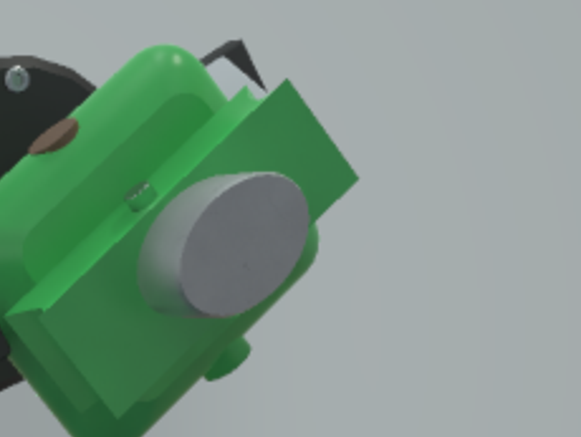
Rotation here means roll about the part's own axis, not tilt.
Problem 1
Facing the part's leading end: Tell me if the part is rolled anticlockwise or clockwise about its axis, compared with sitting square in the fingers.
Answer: Anticlockwise
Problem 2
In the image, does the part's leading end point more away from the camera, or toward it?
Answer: Toward
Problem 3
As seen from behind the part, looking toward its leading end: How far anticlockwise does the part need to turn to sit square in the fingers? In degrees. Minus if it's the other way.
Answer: 10
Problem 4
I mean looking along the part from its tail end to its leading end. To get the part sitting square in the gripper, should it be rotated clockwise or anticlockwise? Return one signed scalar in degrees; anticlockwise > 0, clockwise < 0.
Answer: 10
